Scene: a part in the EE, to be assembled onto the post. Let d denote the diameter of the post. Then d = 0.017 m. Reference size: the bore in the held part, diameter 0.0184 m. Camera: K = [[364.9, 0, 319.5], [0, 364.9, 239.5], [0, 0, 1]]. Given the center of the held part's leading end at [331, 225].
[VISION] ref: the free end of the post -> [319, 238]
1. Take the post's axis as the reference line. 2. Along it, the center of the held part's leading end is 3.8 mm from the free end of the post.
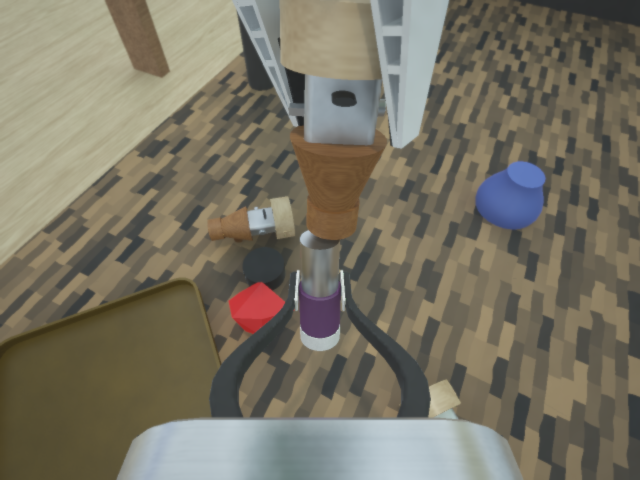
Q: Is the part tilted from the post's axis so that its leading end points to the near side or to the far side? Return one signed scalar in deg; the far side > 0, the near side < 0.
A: 4
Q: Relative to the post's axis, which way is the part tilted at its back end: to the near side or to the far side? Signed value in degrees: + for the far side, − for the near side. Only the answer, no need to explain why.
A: -4
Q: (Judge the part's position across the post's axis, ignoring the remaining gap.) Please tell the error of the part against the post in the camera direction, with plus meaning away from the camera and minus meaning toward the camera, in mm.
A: +4.8 mm
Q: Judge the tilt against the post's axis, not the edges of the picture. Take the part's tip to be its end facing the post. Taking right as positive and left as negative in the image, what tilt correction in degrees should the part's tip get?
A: 3°
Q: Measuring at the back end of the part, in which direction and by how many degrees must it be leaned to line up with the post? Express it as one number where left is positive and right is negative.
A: +3°
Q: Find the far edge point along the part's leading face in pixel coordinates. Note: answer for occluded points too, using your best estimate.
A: [331, 211]
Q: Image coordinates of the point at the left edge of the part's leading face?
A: [306, 224]
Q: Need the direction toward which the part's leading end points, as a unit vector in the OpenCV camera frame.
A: [-0.05, 0.80, 0.60]
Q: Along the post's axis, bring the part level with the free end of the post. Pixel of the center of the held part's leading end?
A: [331, 232]
